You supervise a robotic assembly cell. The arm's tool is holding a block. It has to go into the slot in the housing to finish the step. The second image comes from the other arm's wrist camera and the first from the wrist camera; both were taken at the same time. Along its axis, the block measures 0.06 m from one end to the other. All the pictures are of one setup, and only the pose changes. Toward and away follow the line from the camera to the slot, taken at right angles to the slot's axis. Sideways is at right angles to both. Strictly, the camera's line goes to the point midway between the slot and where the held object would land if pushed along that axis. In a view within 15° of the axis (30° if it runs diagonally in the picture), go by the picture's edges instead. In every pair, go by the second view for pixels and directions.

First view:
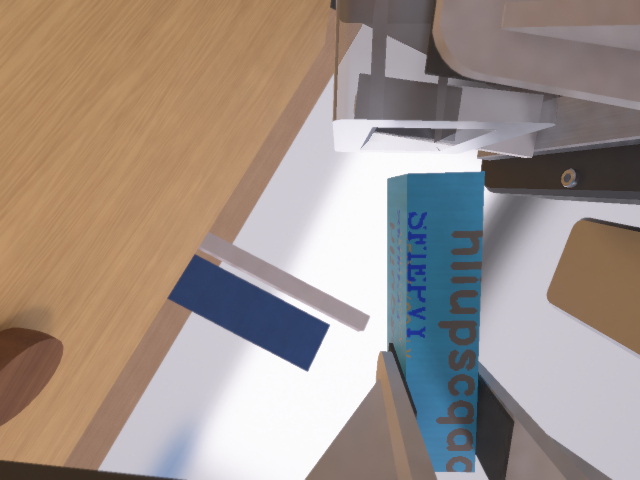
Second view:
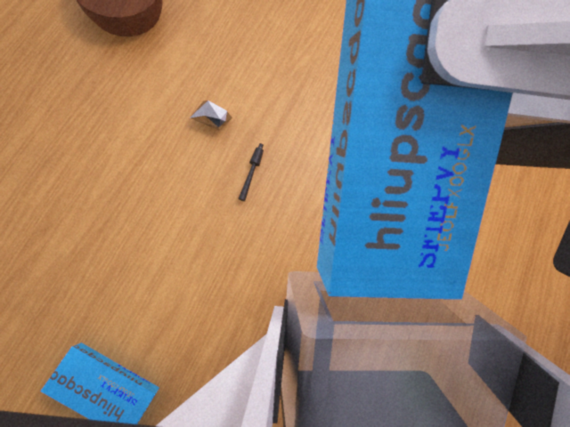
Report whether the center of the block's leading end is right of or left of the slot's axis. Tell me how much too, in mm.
Left, 2 mm

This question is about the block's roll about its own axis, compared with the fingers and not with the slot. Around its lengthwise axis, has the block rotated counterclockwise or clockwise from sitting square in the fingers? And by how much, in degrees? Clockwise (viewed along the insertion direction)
0 degrees

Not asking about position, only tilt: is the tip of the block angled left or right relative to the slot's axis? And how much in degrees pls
Left, 1 degree

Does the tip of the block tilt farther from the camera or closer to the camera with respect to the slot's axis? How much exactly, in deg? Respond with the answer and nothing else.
Farther, 3 degrees

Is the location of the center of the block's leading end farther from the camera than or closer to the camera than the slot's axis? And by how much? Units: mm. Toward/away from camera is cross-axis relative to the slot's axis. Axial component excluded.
Closer, 6 mm

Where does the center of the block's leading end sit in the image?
[384, 282]

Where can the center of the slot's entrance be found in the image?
[390, 300]

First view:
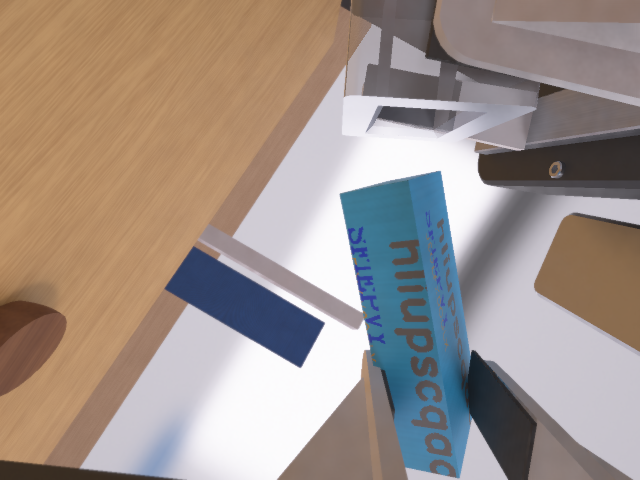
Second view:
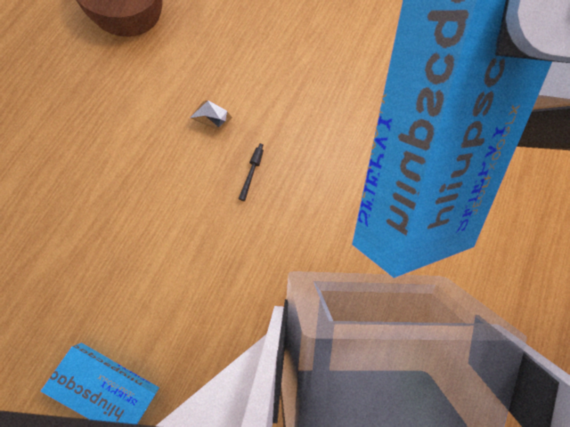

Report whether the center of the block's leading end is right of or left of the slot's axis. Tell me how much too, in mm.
Right, 4 mm

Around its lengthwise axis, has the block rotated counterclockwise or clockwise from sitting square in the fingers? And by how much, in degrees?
Counterclockwise, 26 degrees

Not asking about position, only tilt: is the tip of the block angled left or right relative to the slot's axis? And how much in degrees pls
Left, 6 degrees

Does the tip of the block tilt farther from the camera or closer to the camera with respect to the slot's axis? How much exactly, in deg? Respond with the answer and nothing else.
Farther, 15 degrees

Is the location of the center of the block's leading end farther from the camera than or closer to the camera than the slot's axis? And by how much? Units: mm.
Farther, 6 mm

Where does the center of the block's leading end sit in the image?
[414, 246]

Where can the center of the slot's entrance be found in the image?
[390, 300]

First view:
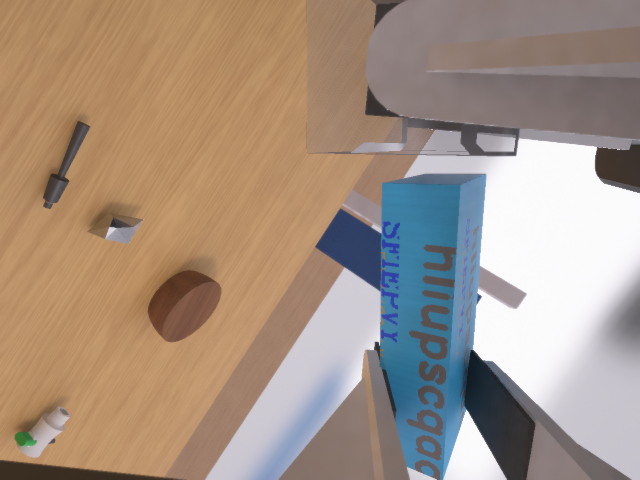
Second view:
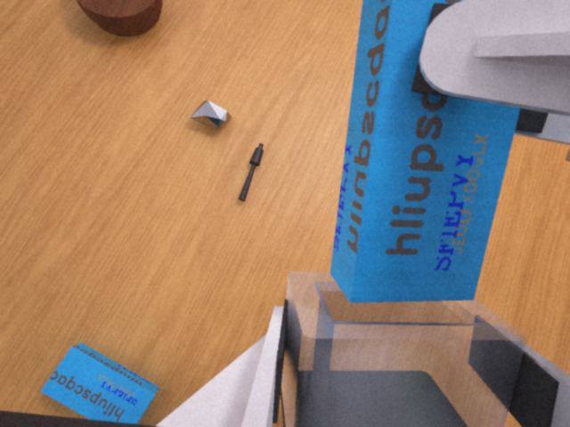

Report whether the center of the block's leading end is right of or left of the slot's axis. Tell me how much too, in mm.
Right, 1 mm

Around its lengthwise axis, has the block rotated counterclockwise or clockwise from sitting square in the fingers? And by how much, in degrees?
Counterclockwise, 28 degrees

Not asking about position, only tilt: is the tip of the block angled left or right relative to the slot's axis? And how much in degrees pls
Left, 1 degree

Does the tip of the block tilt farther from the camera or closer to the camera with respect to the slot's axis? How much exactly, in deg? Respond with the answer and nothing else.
Farther, 2 degrees

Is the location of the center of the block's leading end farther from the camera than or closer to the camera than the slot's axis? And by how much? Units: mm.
Closer, 3 mm

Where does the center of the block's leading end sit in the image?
[398, 286]

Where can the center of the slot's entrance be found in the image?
[390, 300]

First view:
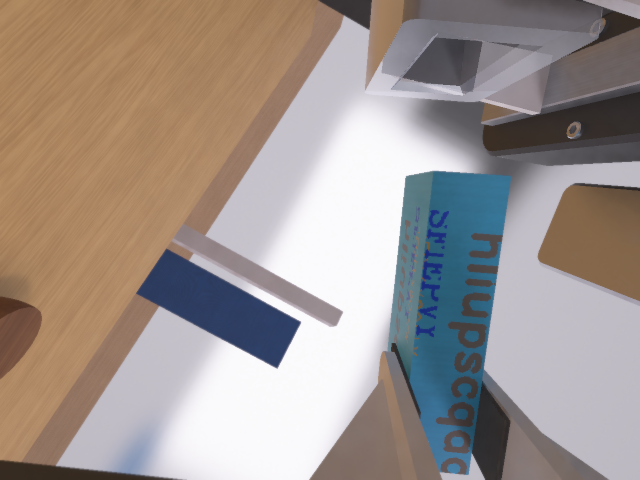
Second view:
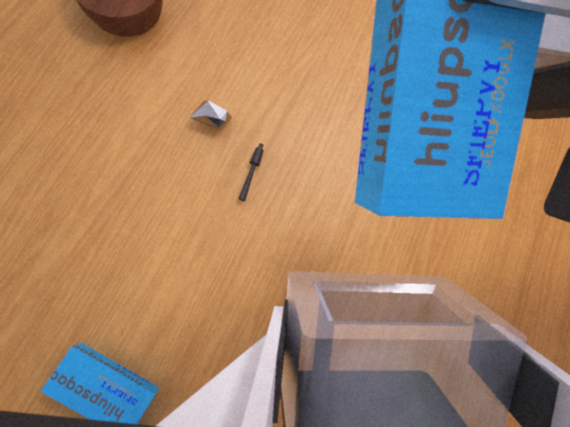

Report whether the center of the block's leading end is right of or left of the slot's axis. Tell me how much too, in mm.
Right, 4 mm

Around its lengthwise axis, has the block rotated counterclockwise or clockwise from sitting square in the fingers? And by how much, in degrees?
0 degrees

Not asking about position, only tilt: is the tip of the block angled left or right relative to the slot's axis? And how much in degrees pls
Right, 1 degree

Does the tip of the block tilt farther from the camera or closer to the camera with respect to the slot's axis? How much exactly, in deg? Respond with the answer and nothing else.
0 degrees

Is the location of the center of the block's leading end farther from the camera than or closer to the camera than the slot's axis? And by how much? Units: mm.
Farther, 2 mm

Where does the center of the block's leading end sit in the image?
[424, 210]

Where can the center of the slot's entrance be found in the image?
[390, 300]
